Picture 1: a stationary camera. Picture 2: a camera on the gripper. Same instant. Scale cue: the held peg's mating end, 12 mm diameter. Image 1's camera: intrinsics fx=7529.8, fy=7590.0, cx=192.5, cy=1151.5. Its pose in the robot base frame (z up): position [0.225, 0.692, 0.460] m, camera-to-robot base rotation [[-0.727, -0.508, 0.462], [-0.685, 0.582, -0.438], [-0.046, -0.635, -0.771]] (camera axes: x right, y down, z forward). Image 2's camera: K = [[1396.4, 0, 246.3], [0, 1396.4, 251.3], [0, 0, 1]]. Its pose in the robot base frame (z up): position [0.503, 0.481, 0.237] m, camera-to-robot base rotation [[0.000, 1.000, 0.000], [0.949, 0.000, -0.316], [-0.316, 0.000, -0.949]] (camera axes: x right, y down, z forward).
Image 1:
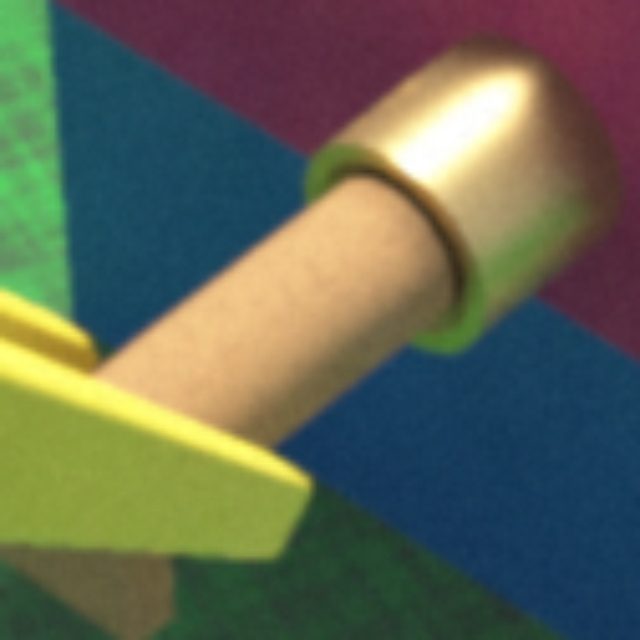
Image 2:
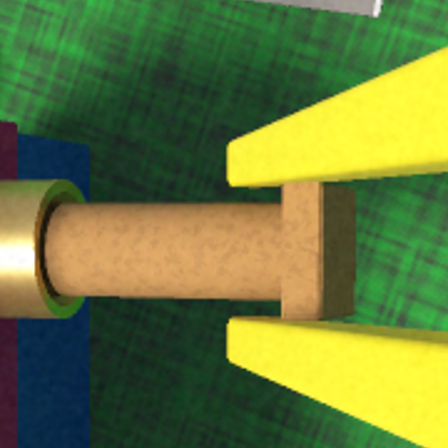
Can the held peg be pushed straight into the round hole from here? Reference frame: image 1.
Yes. It's lined up and straight, so guide it straight in.
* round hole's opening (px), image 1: (394, 248)
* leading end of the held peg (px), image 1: (392, 249)
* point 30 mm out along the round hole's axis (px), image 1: (112, 471)
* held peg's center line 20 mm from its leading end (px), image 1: (204, 394)
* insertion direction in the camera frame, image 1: [0.69, -0.58, 0.44]
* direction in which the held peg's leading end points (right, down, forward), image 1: [0.69, -0.57, 0.44]
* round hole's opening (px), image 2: (64, 249)
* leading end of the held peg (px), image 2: (66, 249)
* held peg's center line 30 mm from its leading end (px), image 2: (289, 251)
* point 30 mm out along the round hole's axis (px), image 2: (287, 248)
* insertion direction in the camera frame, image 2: [-0.95, 0.00, 0.32]
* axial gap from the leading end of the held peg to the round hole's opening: 0 mm
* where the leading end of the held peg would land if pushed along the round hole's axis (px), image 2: (64, 249)
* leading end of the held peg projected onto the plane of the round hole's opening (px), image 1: (394, 247)
